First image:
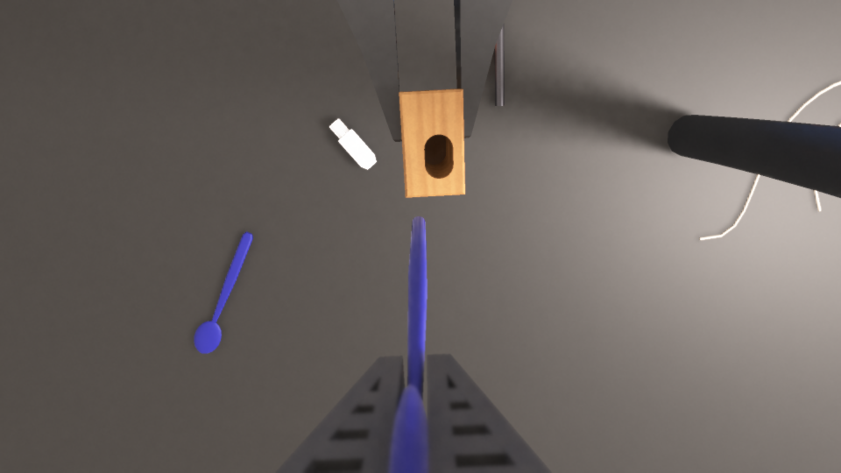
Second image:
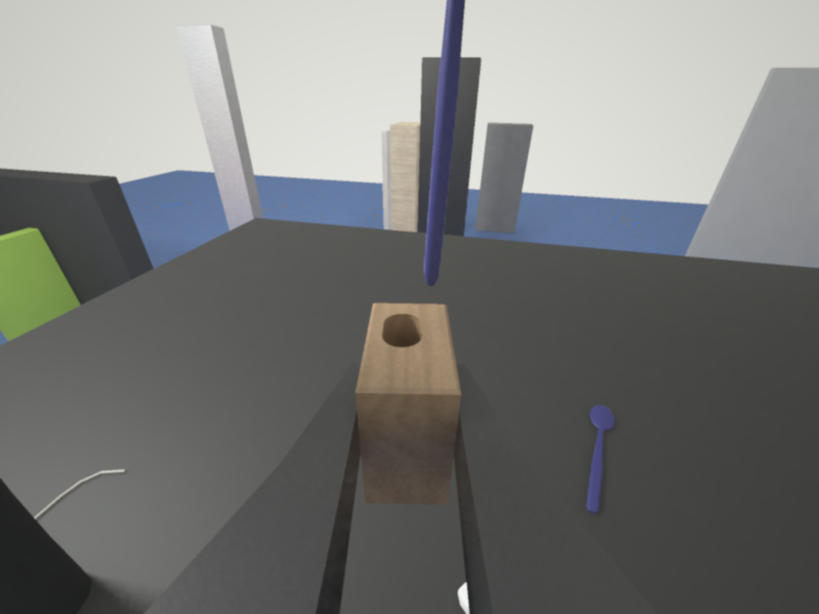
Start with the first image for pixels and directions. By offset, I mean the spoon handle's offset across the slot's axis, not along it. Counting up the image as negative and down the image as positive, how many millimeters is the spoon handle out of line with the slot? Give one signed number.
+27 mm
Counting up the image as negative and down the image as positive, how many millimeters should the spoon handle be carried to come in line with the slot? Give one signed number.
-27 mm
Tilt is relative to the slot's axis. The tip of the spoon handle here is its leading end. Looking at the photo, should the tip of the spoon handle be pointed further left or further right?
It should be pointed further left.
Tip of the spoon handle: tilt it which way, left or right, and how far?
2° to the left
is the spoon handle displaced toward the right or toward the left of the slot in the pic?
toward the left
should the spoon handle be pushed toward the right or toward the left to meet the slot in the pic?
toward the right
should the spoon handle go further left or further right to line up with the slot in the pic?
further right
